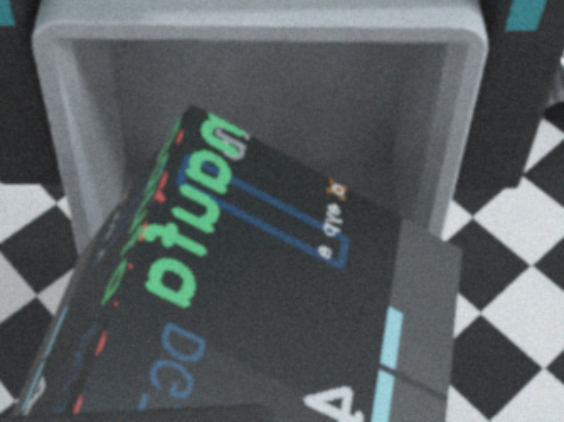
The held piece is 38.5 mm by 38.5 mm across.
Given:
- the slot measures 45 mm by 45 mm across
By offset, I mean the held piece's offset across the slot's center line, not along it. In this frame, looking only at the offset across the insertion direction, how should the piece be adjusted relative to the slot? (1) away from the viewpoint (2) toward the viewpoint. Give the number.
2
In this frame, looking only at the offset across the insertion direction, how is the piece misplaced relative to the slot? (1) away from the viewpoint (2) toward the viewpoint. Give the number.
1
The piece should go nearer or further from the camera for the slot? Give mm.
Nearer, 5.9 mm.
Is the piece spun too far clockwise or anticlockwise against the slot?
clockwise
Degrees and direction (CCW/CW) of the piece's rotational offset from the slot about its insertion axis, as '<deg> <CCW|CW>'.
28 CW
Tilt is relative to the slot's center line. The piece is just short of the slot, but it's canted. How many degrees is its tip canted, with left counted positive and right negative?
-12°
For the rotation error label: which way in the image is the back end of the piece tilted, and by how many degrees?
Left, 12°
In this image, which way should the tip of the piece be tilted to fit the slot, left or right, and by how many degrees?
Left, 12 degrees
